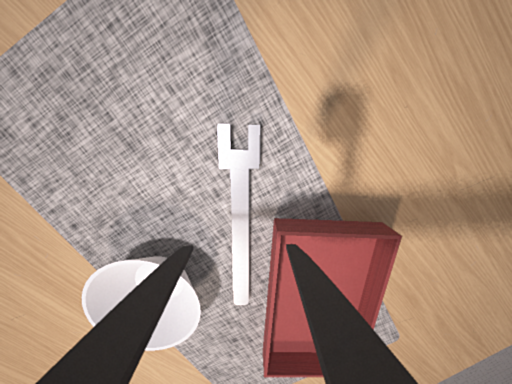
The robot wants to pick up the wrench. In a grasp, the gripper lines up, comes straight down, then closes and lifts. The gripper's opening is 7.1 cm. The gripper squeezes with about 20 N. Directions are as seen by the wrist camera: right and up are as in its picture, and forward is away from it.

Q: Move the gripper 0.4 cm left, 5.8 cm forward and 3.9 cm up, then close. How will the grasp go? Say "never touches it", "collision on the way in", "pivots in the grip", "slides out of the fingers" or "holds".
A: holds

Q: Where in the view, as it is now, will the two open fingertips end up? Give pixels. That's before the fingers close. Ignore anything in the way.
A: (207, 195) and (273, 194)

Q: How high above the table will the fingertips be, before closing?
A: 0.6 cm

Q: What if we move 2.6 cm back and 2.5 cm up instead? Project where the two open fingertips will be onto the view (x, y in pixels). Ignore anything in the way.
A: (179, 220) and (292, 218)

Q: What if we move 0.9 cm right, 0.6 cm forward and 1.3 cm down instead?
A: (207, 261) and (296, 260)
